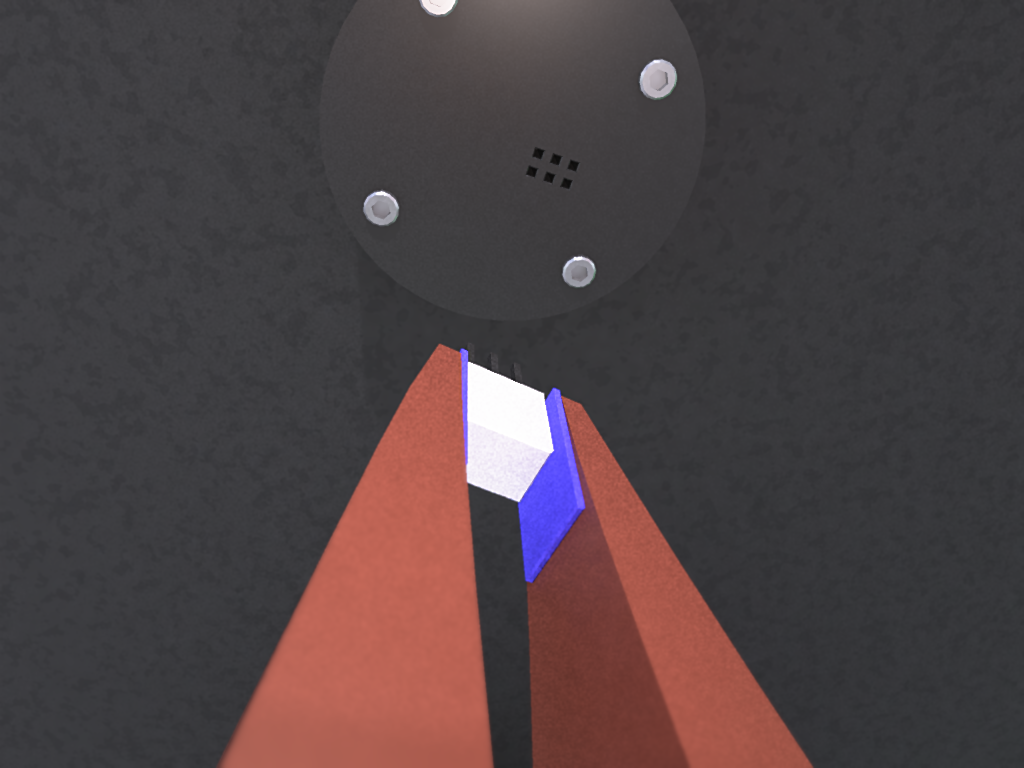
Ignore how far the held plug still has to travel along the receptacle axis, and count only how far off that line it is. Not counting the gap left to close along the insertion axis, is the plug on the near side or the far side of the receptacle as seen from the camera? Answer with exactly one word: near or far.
far
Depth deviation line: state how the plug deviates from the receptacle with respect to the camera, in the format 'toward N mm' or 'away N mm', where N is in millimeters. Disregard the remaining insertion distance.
away 12.3 mm
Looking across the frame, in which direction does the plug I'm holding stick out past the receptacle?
To the left.
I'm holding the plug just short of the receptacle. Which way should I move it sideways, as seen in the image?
Right.
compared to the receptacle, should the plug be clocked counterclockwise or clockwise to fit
counterclockwise
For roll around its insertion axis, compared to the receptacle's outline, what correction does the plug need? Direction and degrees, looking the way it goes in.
Counterclockwise 8°
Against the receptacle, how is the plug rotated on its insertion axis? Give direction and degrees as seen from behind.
Clockwise 8°
